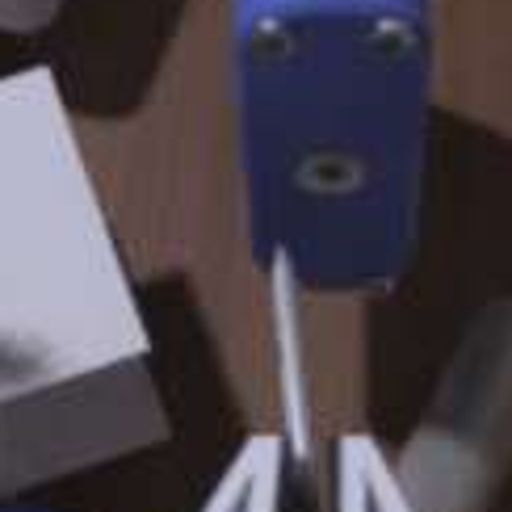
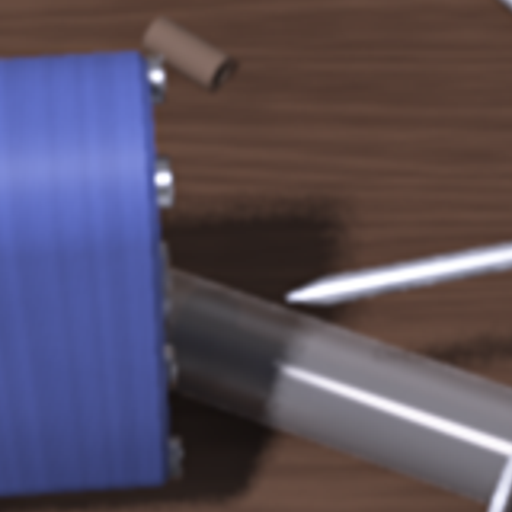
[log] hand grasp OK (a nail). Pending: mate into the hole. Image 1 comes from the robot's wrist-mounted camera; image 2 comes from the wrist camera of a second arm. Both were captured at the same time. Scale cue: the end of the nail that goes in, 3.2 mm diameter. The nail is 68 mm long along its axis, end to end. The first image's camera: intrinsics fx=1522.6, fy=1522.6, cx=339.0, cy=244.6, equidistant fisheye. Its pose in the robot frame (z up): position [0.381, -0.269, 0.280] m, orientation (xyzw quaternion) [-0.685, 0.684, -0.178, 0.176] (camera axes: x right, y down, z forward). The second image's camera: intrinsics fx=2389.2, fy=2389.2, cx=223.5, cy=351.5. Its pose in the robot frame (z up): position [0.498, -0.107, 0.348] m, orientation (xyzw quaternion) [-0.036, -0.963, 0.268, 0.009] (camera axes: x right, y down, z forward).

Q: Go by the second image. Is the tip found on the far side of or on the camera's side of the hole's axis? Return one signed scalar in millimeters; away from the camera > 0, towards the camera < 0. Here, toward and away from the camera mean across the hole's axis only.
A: -7.4

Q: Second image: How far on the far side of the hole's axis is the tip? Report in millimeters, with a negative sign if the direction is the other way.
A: -7.4

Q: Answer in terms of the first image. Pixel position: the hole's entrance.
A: (329, 176)

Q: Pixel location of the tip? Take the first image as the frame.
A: (280, 247)

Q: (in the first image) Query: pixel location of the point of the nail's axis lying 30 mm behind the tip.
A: (301, 451)

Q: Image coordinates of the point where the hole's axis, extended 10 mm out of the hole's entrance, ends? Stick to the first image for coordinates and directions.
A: (329, 238)

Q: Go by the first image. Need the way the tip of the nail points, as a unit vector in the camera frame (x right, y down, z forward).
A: [-0.11, -0.84, 0.54]

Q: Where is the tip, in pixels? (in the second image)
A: (287, 298)

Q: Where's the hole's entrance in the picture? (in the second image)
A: (170, 282)

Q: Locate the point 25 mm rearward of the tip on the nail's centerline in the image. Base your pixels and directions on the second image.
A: (488, 260)

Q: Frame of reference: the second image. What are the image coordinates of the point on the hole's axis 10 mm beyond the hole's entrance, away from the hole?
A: (250, 277)

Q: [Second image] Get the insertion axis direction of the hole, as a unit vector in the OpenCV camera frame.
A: [-1.00, 0.06, -0.04]

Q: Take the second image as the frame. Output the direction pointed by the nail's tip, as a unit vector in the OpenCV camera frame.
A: [-0.98, 0.19, -0.04]

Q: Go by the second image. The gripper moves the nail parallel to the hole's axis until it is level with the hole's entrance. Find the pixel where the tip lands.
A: (173, 305)

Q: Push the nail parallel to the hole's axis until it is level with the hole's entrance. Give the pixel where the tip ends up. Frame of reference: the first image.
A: (282, 158)

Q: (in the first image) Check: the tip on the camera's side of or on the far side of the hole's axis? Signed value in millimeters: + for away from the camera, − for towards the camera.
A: -4.6

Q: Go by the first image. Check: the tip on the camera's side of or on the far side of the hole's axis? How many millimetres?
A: camera's side, 4.6 mm
